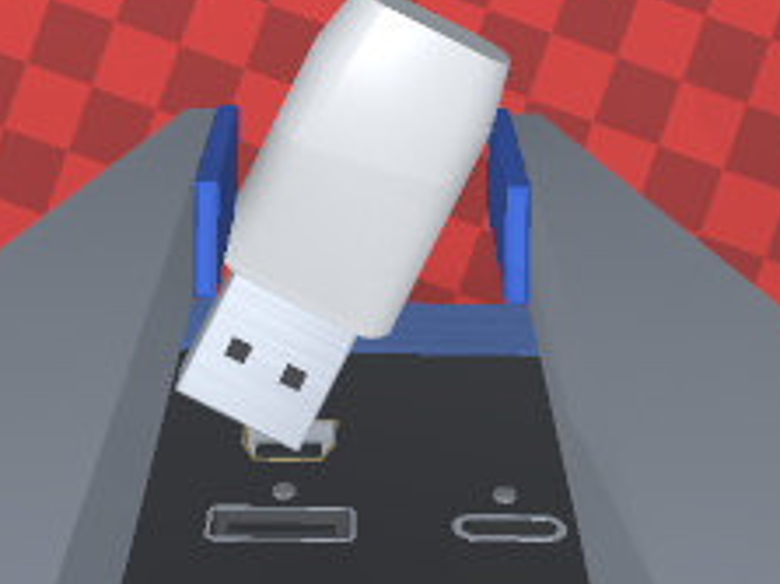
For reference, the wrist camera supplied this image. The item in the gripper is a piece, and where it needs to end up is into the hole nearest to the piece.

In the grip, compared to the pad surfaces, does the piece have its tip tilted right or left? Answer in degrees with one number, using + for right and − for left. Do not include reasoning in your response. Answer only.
-26
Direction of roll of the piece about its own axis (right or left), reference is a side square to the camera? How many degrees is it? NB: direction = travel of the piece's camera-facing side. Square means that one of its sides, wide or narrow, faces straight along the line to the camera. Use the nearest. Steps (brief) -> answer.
Across its tip, its midline runs from (177,379) to (299,440)
Square to the camera, that would run from (179,375) to (298,445)
So it's rolled about 8° right
Answer: 8° right
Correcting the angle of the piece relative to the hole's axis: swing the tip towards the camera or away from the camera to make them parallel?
Towards
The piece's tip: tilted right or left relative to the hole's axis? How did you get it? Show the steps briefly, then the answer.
Tip at (238,410)
30 mm back along its center line: (392,106)
If it were straight, that would be at (243,68)
The difference has a component of 149.0 px right
At about 11.41 px/mm, that's 149.0 / 11.41 = 13.1 mm
Its rear end leans asin(13.1 / 30) = 26° that way, so its tip points left
Answer: Left
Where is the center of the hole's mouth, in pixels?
(280,523)
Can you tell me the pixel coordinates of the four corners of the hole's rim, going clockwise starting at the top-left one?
(213,507), (351,510), (350,540), (207,537)
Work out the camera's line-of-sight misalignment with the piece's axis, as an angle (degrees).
65
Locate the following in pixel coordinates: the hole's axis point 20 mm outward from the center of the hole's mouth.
(284,296)
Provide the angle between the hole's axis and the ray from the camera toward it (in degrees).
62
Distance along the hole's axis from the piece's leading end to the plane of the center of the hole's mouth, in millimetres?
10.0 mm
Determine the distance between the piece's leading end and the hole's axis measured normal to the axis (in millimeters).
3.9
